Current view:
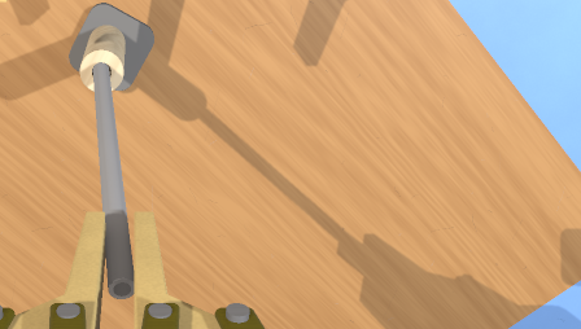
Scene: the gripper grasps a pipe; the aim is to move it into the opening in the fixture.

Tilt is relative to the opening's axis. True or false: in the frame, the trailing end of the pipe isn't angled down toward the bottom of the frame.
False
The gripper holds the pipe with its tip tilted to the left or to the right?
The tip is tilted to the left.
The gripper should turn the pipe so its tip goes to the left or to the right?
So the tip goes to the right.
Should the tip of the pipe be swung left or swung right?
It should be swung right.
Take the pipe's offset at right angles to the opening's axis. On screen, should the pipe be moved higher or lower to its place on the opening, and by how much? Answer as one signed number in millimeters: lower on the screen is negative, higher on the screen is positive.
-1 mm
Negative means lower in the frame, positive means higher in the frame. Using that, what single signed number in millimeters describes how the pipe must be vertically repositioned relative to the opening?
-1 mm
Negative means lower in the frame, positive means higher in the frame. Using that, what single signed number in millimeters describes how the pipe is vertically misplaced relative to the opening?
+1 mm
